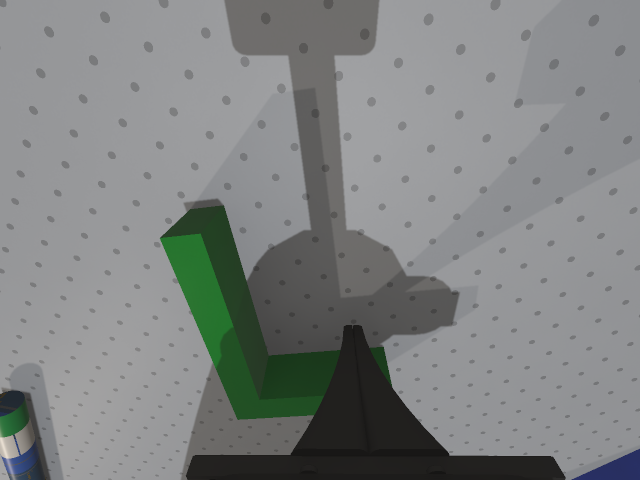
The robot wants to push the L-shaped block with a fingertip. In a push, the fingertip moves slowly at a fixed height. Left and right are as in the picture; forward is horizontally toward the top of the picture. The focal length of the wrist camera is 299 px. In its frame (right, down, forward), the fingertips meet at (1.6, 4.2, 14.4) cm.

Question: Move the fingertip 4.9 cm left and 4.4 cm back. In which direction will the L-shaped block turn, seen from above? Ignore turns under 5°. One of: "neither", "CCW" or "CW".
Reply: CW
